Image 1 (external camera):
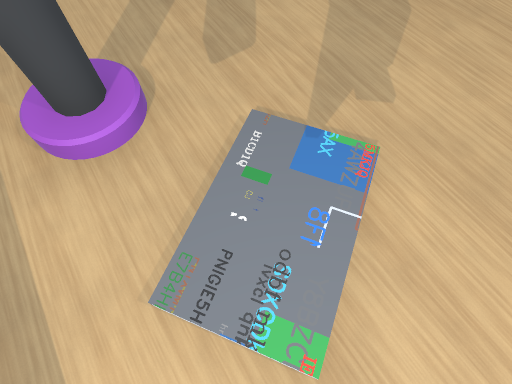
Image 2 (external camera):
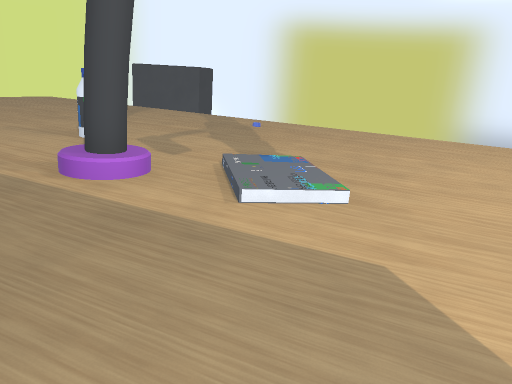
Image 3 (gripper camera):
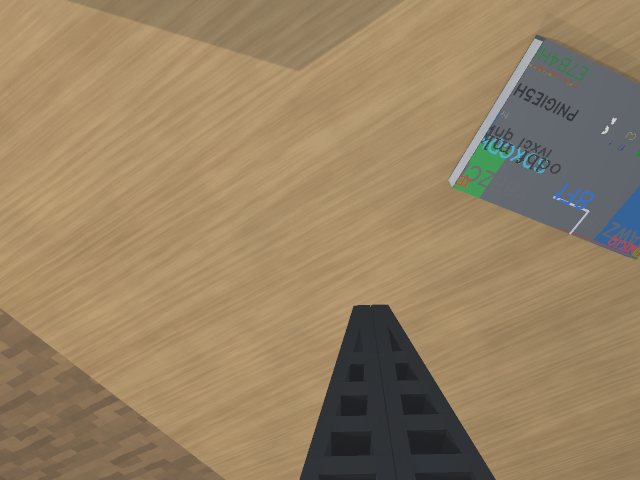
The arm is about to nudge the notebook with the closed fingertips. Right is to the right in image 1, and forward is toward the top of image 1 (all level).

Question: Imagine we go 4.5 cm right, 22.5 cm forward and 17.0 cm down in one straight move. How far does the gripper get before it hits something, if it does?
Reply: All the way
